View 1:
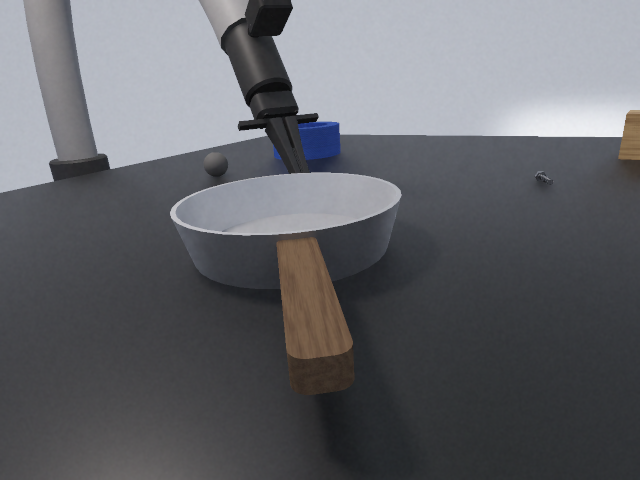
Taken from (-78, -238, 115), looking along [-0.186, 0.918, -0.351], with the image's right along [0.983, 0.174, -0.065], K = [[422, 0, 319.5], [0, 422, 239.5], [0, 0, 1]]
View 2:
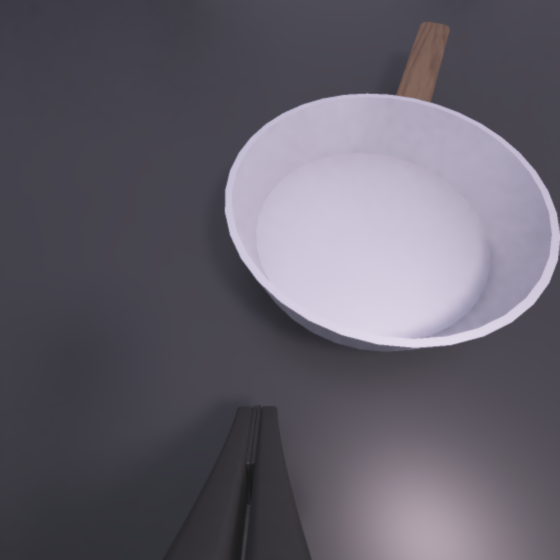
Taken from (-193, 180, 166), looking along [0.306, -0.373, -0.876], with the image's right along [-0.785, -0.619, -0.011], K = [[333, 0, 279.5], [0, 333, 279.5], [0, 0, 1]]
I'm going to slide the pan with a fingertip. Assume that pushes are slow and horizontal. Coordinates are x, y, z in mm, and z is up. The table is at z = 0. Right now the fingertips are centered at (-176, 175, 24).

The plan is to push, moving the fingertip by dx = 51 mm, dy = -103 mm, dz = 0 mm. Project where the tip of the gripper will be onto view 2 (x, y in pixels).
(307, 203)

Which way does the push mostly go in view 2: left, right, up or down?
up

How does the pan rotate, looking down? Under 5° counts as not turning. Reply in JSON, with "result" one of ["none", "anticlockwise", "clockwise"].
{"result": "clockwise"}
